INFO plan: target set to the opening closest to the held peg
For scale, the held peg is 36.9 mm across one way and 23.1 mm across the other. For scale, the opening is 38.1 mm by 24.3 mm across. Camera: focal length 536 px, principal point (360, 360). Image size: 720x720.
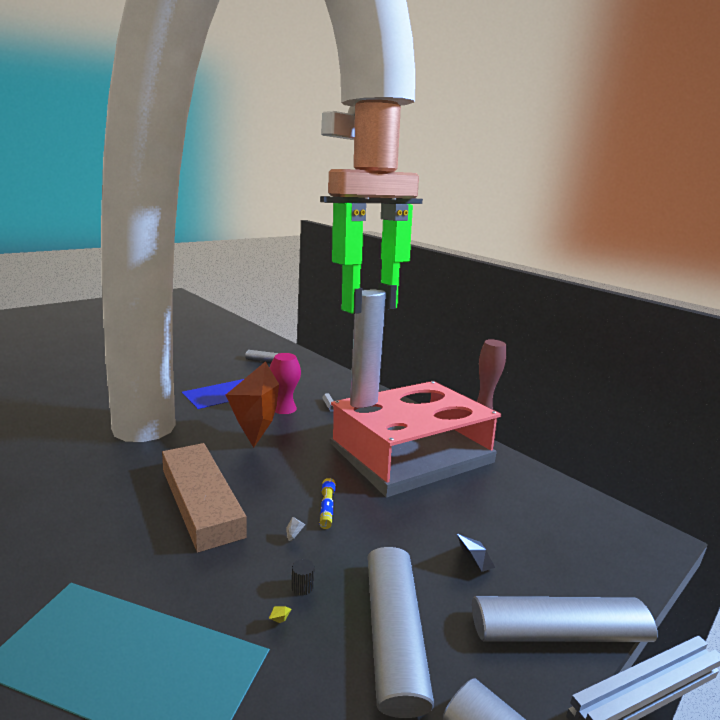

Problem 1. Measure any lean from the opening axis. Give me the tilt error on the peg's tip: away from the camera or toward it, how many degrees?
Away from the camera, 3°
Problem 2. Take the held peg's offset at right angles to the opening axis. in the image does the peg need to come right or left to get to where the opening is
right
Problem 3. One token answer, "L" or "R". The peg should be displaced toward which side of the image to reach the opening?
R
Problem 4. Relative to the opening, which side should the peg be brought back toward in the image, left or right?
Right
